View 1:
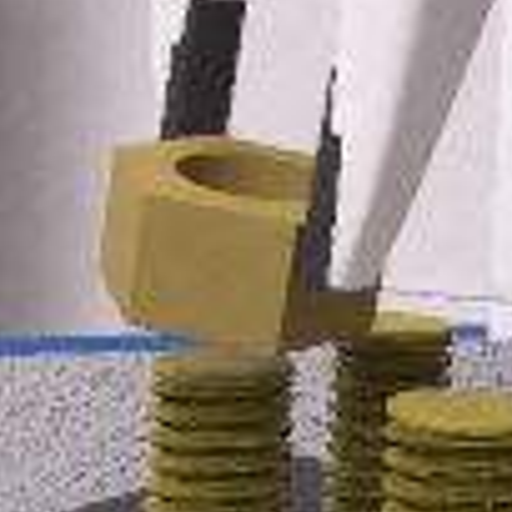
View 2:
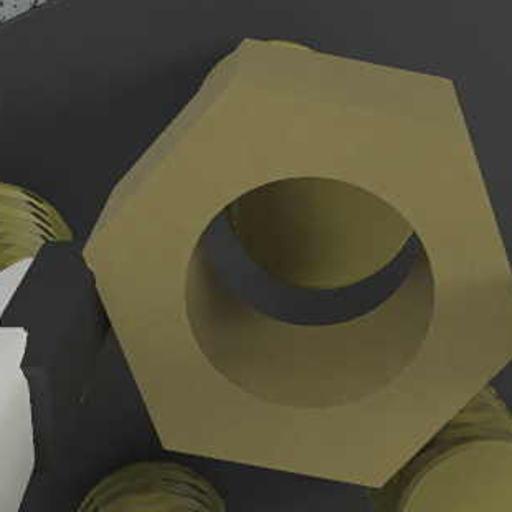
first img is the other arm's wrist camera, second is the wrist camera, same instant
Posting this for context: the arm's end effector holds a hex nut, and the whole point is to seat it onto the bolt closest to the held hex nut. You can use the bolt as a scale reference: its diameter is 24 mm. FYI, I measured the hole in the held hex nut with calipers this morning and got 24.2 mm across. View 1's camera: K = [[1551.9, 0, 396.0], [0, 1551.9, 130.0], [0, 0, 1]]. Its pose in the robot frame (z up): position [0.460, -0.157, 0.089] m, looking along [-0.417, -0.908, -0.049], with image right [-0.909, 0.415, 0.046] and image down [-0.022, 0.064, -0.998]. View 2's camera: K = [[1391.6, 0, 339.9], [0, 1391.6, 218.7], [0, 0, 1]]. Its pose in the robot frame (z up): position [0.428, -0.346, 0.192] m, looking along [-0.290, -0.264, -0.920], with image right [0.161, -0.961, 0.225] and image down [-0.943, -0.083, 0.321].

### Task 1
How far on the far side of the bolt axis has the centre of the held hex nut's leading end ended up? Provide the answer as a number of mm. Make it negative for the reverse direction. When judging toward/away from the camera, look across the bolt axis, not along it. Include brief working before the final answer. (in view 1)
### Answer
View 1: leading end at (234, 300), bolt at (223, 360)
View 2: leading end at (313, 225), bolt at (328, 200)
Let g be the gap along the axis, d the offset away from view 1's camera, and s the offset to the right in view 1
s ≈ 1.3 mm
In view 1 it looks 9.2 mm out along the axis: 0.98 g + 0.2 d = 9.2
In view 2 it looks 1.3 mm out along the axis: 0.38 g + 0.81 d + 0.45 s = 1.3
Solving: g = 10.2 mm, d = -3.9 mm
Final answer: -3.9
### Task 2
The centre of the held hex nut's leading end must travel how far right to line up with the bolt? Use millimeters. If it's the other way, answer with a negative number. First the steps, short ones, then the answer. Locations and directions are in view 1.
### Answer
Leading end at (234, 300), bolt at (223, 360)
Gap along the axis ≈ 10.1 mm
Pushed straight on, it lands at (231, 365)
Its miss has a component of 8.1 px right
Scale that way ≈ 6.41 px/mm
Offset = 8.1 / 6.41 = 1.3 mm
Final answer: -1.3
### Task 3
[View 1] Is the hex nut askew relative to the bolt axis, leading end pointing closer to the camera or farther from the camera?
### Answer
Farther
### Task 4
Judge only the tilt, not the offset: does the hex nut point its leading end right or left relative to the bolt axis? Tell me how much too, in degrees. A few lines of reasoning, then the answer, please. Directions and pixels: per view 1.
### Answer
Leading end at (234, 300)
20 mm back along its center line: (253, 178)
If it were straight, that would be at (239, 172)
The difference has a component of 13.8 px right
At about 6.55 px/mm, that's 13.8 / 6.55 = 2.1 mm
Its back end leans asin(2.1 / 20) = 6° that way, so its leading end points left
Final answer: 6° left
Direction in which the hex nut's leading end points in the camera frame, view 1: [-0.17, 0.96, 0.23]
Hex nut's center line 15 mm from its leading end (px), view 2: (310, 275)
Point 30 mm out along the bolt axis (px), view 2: (395, 295)
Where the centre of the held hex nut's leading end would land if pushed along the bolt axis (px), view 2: (295, 197)
